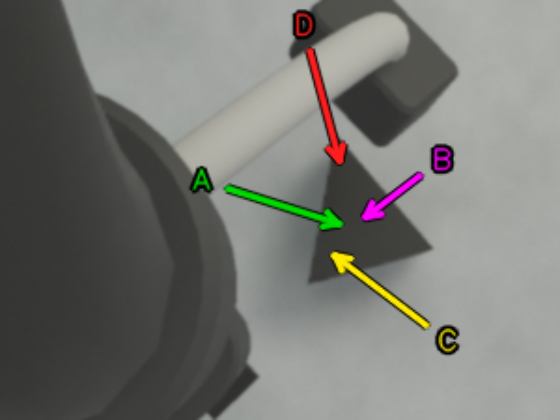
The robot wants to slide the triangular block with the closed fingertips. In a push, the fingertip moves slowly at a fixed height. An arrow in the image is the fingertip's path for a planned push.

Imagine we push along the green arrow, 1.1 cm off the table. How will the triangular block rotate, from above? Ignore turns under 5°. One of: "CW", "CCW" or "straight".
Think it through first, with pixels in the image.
The push goes from [228, 188] to [339, 223].
In the image, it goes mostly right.
The center of mass is at [356, 226].
The push's line passes through the center of mass.
Pushing right, through the center of mass, slides it with almost no turn.
Answer: straight
